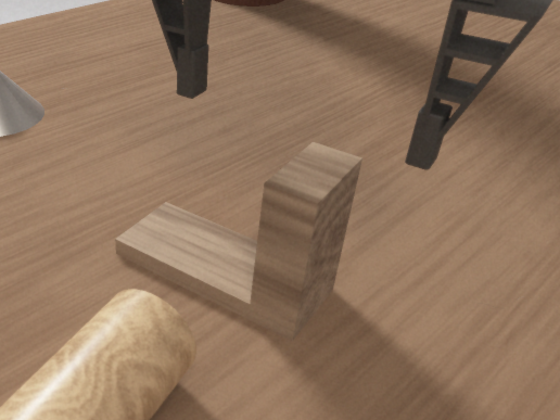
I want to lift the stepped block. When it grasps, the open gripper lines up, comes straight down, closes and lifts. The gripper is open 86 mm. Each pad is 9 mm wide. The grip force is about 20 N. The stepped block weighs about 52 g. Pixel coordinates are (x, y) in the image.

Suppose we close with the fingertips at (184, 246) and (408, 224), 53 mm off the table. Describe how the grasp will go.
It slips out as the fingers close.
